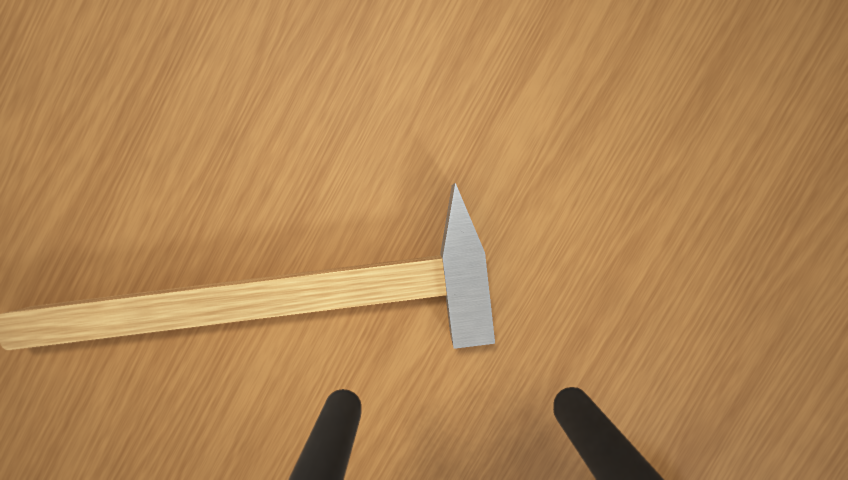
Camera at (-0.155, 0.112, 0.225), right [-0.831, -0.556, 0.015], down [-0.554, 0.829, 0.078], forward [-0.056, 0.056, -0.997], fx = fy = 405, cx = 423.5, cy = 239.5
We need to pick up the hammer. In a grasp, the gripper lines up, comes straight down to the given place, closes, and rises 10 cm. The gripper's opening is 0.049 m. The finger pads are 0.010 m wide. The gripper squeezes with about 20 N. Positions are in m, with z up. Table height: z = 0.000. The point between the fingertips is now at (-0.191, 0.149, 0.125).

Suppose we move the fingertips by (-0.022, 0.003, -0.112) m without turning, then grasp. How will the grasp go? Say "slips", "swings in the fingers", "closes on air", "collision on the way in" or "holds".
holds

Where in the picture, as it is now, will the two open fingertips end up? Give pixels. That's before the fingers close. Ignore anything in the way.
(422, 332) and (514, 331)

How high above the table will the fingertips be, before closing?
0.013 m

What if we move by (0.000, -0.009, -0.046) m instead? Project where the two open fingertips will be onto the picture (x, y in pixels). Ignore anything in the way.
(392, 326) and (525, 325)

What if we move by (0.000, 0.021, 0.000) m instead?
(317, 474) and (506, 471)
